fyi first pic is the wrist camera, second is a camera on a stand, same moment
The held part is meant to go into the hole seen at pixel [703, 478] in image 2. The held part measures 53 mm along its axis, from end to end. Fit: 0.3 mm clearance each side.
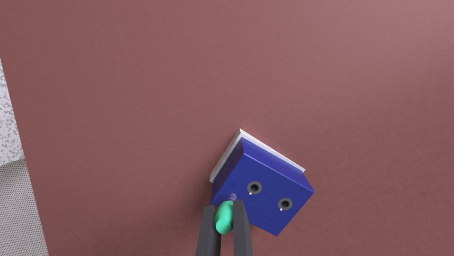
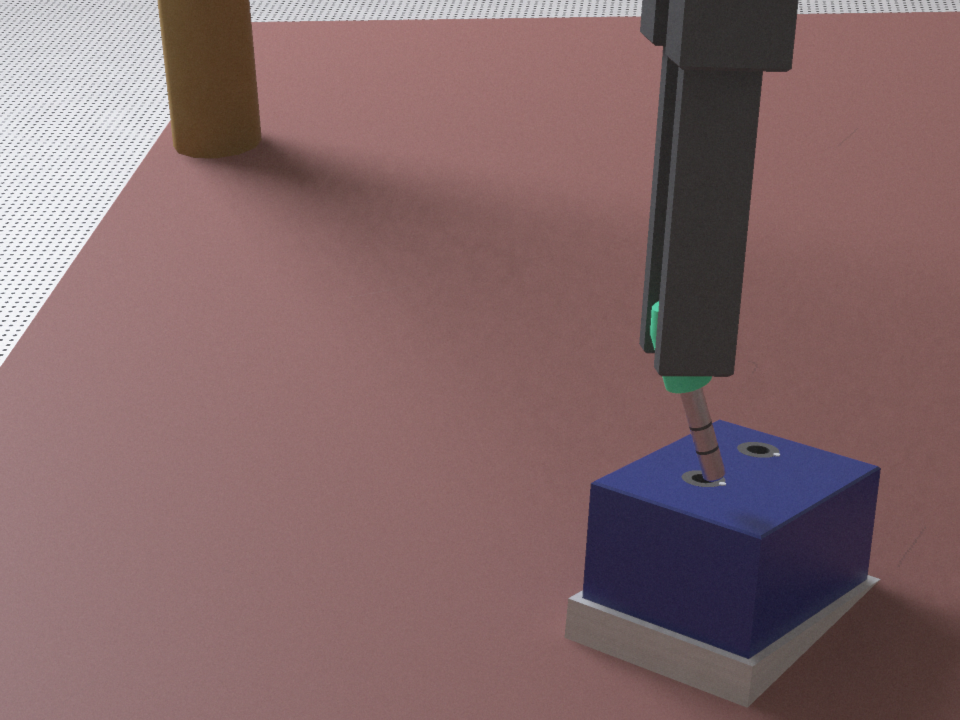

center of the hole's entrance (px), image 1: x=254, y=187
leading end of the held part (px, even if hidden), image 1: x=232, y=196
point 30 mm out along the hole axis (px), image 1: x=258, y=212
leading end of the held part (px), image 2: x=715, y=477
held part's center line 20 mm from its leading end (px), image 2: x=697, y=414
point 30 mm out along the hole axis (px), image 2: x=712, y=379
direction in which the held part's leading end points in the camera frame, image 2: [0.28, 0.88, 0.37]
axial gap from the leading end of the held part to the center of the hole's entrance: 8 mm
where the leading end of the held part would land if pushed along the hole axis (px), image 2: x=712, y=504
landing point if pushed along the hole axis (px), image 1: x=232, y=190
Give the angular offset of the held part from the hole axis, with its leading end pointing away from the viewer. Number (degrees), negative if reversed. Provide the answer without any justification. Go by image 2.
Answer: 7
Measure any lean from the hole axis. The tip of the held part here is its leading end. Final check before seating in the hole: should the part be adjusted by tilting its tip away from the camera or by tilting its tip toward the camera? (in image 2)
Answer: It should be adjusted by tilting its tip 7° toward the camera.
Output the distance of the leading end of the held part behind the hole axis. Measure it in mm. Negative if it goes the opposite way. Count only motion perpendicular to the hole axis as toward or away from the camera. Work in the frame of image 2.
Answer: -18
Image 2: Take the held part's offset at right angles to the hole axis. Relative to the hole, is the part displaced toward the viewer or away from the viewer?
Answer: Toward the viewer
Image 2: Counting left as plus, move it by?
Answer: 3 mm
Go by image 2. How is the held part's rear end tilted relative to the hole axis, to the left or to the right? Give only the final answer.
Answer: left
